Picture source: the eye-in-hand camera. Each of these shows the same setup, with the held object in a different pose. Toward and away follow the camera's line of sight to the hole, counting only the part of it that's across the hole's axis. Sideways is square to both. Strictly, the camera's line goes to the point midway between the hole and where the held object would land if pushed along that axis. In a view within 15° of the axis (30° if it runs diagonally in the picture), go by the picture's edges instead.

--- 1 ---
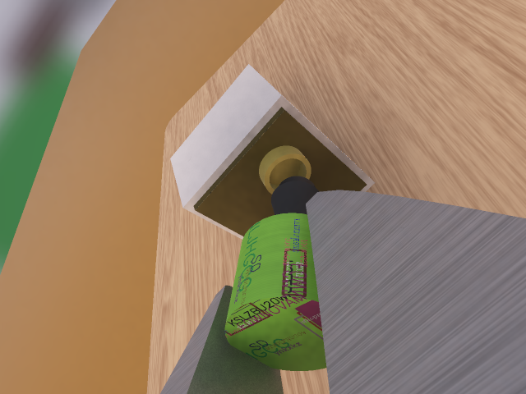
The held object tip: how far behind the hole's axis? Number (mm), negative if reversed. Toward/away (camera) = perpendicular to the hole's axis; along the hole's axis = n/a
-4
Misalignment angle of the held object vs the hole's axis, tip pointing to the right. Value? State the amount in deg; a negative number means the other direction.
+22
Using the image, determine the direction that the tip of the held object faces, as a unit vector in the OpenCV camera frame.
[0.10, -0.62, 0.77]

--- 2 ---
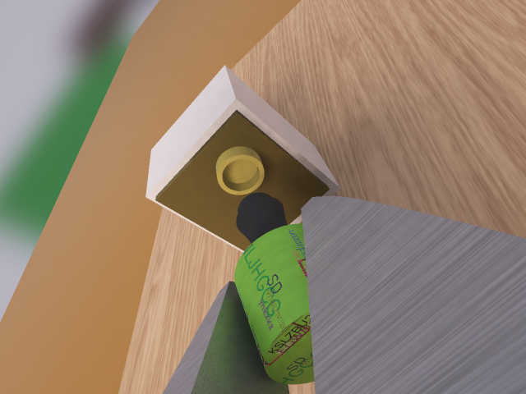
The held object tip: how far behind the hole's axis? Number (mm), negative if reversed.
-1
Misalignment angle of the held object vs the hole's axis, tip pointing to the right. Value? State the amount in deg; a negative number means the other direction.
-8
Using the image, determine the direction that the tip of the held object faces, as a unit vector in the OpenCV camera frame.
[-0.31, -0.55, 0.77]
